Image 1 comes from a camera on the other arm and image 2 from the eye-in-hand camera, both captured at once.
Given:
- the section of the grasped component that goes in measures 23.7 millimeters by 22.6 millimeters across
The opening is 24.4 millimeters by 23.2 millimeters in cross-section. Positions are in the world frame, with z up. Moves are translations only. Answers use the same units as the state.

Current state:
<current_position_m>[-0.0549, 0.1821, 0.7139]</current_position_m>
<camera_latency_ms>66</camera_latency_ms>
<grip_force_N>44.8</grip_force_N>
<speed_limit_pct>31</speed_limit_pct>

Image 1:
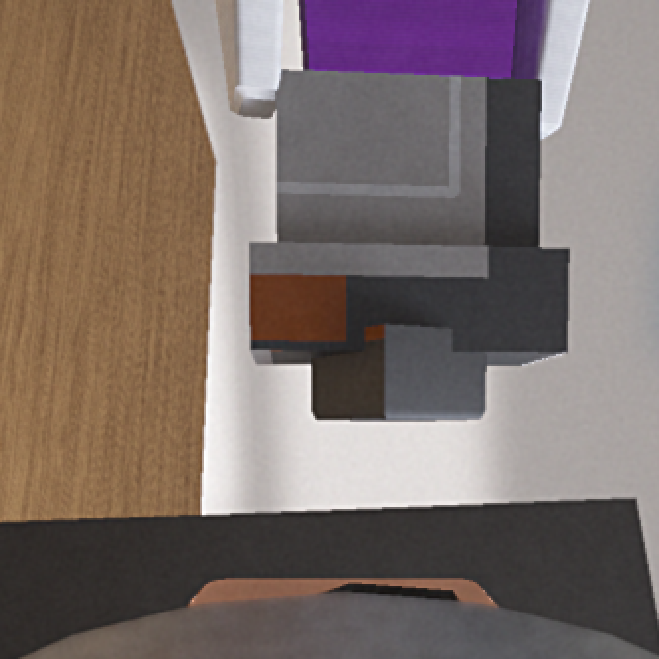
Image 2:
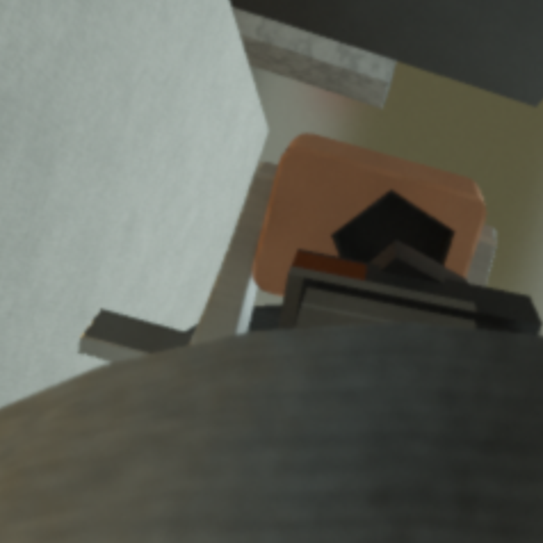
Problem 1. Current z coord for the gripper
0.7139

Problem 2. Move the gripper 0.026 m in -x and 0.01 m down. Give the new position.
[-0.0809, 0.1821, 0.7039]
